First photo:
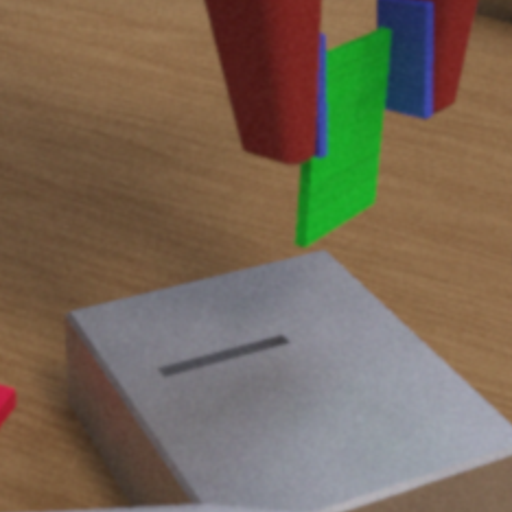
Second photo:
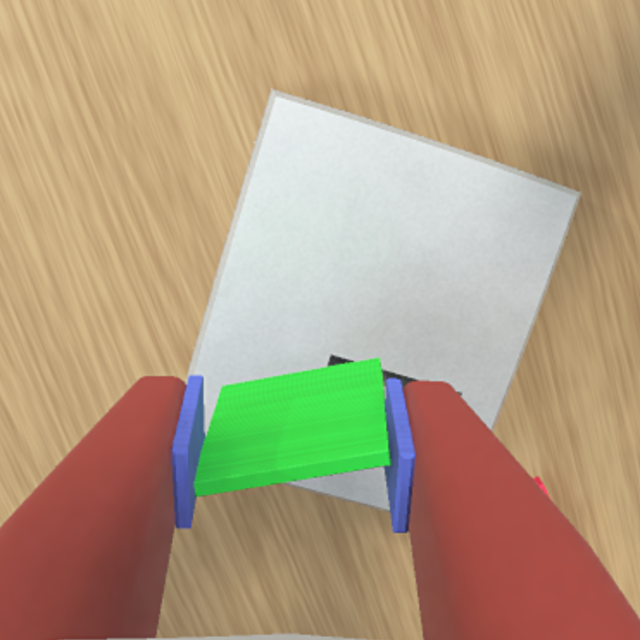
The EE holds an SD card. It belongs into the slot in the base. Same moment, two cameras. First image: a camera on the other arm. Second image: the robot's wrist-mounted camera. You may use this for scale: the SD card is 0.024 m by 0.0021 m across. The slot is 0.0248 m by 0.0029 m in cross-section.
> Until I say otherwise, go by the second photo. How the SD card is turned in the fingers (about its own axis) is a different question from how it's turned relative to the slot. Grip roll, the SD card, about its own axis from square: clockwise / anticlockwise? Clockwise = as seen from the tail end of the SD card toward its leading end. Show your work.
Across its leading end, its midline runs from (223, 391) to (381, 363)
Square in the fingers, that would run from (221, 374) to (382, 380)
So it's rolled about 13° anticlockwise
Final answer: anticlockwise

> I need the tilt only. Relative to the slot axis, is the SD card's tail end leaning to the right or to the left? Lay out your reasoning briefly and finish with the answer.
Leading end at (301, 377)
30 mm back along its center line: (291, 467)
If it were straight, that would be at (311, 453)
The difference has a component of 23.8 px to the left
At about 8.3 px/mm, that's 23.8 / 8.3 = 2.9 mm
Its tail end leans asin(2.9 / 30) = 6° that way, so its leading end points to the right
Final answer: left

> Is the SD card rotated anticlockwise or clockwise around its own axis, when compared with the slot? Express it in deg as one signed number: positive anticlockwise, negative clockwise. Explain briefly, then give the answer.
Across its leading end, its midline runs from (223, 391) to (381, 363)
Matched to the slot, that would run from (224, 354) to (377, 400)
So it's rolled about 29° anticlockwise
Final answer: 29

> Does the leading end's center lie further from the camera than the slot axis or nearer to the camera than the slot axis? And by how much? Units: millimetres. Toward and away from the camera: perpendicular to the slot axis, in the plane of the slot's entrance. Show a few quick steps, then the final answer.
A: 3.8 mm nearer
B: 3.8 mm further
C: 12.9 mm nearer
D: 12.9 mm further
The second photo: leading end at (301, 377), slot at (395, 381)
The first photo: leading end at (336, 224), slot at (224, 355)
Let g be the gap along the axis, d the offset away from the second photo's camera, and s the offset to the right in the second photo
s ≈ -14.3 mm
In the second photo it looks -6.0 mm out along the axis: 0.33 g + 0.94 d + 0.12 s = -6.0
In the first photo it looks 23.0 mm out along the axis: 0.81 g + 0.28 d - 0.51 s = 23.0
Solving: g = 23.9 mm, d = -12.9 mm
Final answer: C

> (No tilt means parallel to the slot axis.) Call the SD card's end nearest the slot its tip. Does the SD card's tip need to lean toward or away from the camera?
It needs to lean away from the camera.

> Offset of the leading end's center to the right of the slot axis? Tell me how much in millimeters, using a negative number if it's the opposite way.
-14.3

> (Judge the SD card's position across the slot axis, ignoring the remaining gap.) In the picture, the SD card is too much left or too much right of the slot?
Too much left

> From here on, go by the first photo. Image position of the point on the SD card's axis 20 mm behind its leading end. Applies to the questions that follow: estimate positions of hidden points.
(345, 113)

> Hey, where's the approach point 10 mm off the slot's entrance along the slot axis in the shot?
(226, 308)

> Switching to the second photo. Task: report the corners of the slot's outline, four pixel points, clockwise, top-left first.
(330, 354), (462, 392), (457, 407), (325, 369)

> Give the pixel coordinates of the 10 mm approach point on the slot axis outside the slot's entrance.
(402, 399)

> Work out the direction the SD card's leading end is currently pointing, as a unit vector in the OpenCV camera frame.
[0.05, -0.40, 0.92]

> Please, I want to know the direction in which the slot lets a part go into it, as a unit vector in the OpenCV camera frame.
[-0.03, -0.34, 0.94]

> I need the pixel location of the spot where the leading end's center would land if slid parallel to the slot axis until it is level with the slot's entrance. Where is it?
(296, 336)

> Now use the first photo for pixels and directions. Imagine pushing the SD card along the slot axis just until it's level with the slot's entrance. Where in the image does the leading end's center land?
(326, 338)

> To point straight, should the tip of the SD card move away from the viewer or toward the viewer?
away

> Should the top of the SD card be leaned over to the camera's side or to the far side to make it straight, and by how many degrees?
To the camera's side, 6 degrees.
